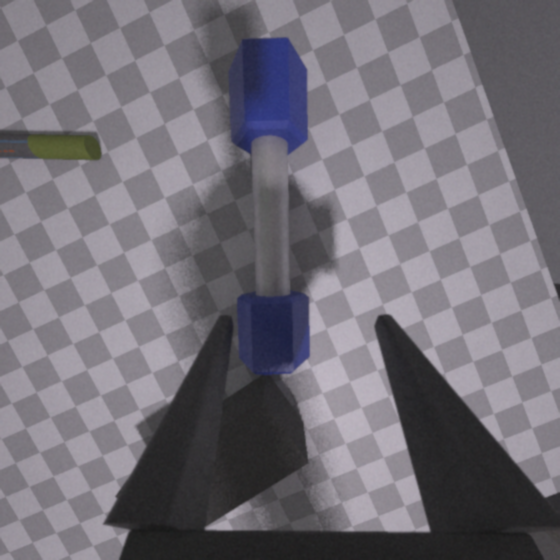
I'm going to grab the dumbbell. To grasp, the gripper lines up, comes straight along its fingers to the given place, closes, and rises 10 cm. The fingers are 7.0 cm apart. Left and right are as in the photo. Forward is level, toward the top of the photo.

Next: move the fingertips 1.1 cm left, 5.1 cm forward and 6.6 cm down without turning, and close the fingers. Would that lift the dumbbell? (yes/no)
yes

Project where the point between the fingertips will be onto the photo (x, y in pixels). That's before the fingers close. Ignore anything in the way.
(281, 231)

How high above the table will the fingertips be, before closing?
0.7 cm

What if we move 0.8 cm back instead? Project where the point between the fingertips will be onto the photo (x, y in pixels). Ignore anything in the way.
(303, 337)

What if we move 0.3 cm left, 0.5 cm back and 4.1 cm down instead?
(293, 312)

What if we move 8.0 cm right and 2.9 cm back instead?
(464, 378)
